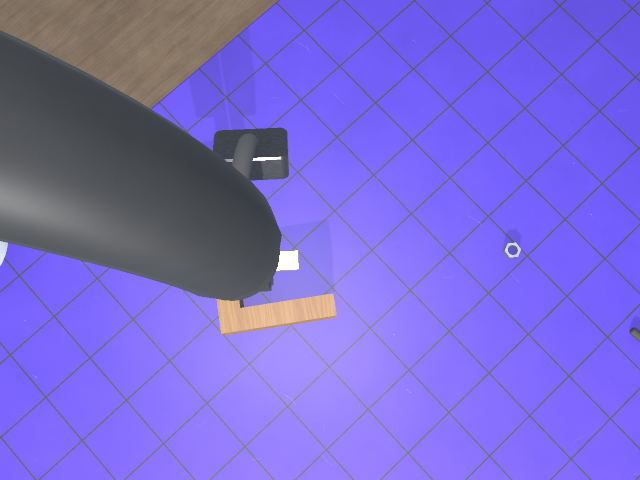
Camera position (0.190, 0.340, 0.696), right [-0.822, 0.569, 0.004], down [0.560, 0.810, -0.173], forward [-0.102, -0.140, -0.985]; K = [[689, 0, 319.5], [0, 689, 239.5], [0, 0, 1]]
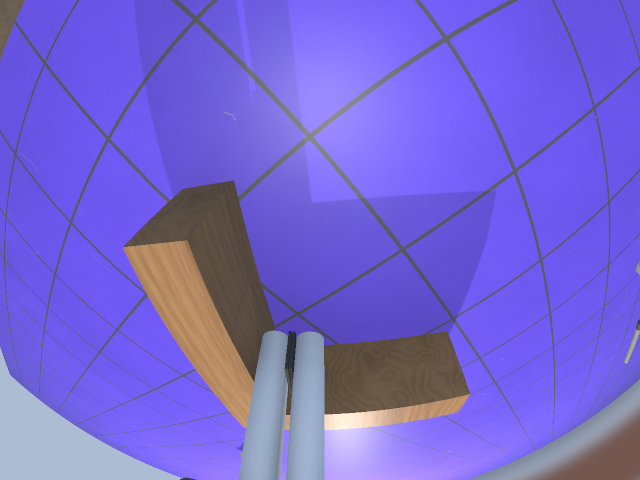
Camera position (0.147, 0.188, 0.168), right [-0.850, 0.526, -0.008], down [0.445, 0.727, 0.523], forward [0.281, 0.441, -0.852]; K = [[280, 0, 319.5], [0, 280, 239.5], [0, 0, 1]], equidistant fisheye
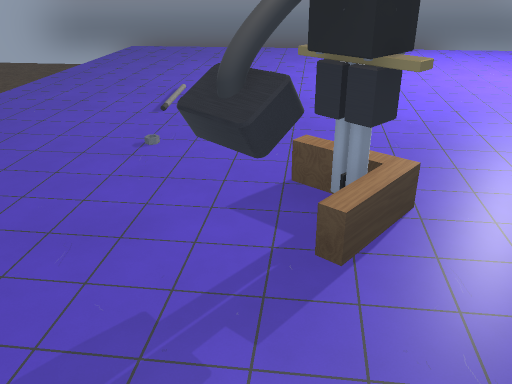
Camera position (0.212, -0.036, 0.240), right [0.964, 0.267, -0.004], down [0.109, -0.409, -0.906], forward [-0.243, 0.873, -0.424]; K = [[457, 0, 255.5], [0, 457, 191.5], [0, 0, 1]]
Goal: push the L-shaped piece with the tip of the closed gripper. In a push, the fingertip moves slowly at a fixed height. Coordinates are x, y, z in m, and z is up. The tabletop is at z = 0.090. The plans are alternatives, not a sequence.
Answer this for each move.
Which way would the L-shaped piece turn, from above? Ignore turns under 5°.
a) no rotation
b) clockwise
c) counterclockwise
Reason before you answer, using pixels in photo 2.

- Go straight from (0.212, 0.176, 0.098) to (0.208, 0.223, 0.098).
Center of mass: (301, 361)
Path: (126, 191) to (224, 285)
Looking along the push, its line passes 0.002 m right of the center of mass.
The fingertip meets that side 59° from head-on, so it slides along it, and the force ends up left of the center of mass.
That turns it clockwise.
Answer: b

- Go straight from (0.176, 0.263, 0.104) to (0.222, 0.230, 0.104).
Center of mass: (301, 361)
Path: (362, 334) to (207, 322)
Looking along the push, its line passes 0.014 m right of the center of mass.
Pushing on the right turns it counterclockwise.
Answer: c

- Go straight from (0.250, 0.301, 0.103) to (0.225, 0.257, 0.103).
Center of mass: (301, 361)
Path: (270, 409) to (249, 362)
Looking along the push, its line passes 0.023 m left of the center of mass.
Pushing on the left turns it clockwise.
Answer: b
